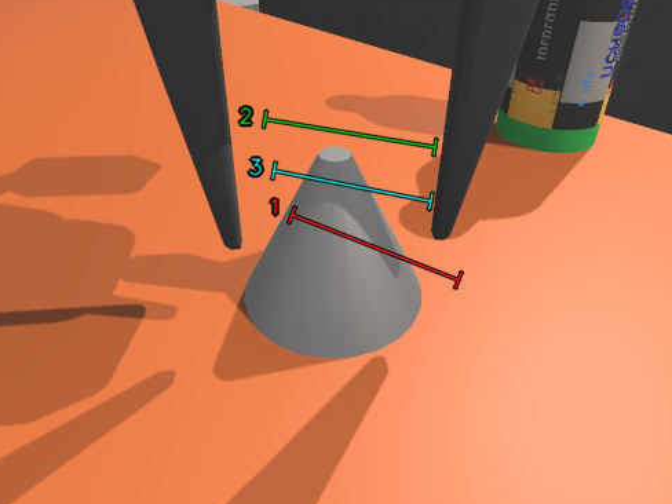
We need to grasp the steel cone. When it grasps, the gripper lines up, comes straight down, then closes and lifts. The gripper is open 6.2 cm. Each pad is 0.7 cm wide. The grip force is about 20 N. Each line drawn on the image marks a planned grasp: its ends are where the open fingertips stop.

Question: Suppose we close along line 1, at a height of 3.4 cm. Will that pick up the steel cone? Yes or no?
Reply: No
